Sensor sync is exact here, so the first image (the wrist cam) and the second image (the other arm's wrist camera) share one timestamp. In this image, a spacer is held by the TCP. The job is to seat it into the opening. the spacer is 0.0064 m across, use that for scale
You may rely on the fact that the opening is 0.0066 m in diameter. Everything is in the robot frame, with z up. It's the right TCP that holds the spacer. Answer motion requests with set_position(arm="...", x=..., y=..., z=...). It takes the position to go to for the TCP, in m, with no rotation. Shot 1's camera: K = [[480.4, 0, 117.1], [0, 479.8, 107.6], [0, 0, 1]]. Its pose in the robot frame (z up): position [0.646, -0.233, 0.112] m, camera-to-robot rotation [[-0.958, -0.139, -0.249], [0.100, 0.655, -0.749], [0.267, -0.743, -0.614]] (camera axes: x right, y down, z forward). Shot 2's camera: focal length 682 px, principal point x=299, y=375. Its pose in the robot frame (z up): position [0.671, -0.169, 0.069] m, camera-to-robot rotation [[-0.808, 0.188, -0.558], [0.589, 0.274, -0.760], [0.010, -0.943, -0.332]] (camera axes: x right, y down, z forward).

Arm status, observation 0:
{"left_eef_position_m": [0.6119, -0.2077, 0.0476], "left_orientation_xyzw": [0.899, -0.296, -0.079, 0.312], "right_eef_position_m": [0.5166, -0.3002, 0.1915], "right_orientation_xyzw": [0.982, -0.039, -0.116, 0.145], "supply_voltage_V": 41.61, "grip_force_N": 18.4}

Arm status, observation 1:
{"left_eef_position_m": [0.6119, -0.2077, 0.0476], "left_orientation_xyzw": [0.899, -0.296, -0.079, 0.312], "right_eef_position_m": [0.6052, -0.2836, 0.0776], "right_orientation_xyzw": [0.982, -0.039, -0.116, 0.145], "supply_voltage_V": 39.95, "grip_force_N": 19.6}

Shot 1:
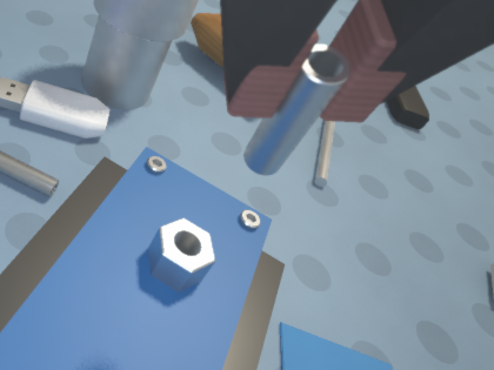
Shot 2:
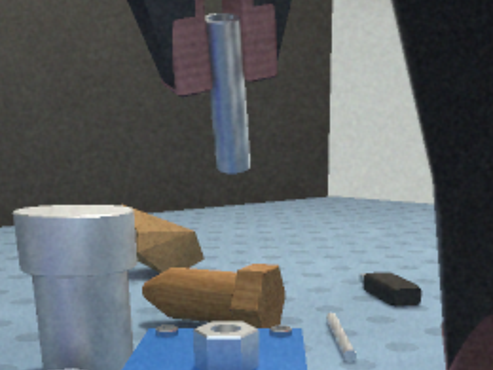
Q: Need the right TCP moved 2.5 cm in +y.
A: set_position(arm="right", x=0.6052, y=-0.2586, z=0.0776)

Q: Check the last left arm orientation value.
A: [0.899, -0.296, -0.079, 0.312]

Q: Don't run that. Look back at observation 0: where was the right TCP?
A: [0.5166, -0.3002, 0.1915]
